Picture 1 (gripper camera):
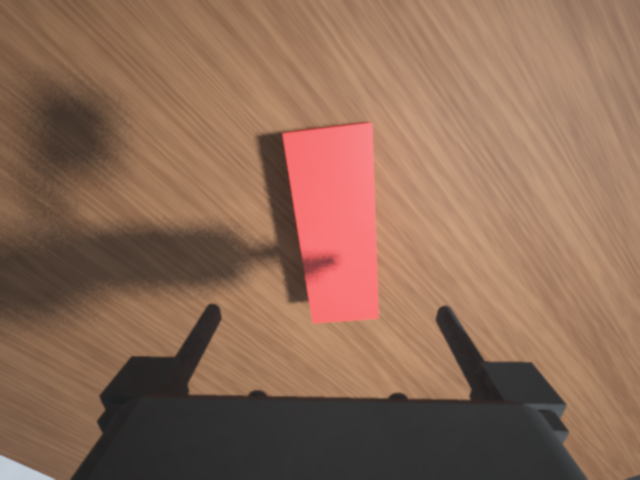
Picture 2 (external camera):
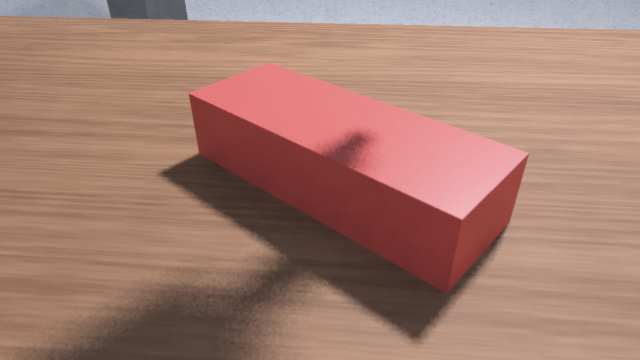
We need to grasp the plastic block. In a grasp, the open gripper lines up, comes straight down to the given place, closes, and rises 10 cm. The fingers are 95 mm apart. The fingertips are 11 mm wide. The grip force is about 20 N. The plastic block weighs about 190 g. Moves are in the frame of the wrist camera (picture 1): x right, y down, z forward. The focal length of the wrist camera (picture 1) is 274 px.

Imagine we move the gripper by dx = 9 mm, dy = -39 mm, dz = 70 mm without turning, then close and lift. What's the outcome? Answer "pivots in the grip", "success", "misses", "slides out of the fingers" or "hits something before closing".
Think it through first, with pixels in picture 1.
Open fingertips: [270, 230] and [406, 230]
Their height above the table: 17 mm
Way in: clear.
The fingers overlap it by 14 mm from their tips.
Width at the pads: 49 mm
Once gripped, the pads press on it about 5° from head-on.
Weight: about 190 g
Center of mass: [336, 230], 1 mm horizontally from the middle of where it's gripped
The pads can hold that.
Answer: success
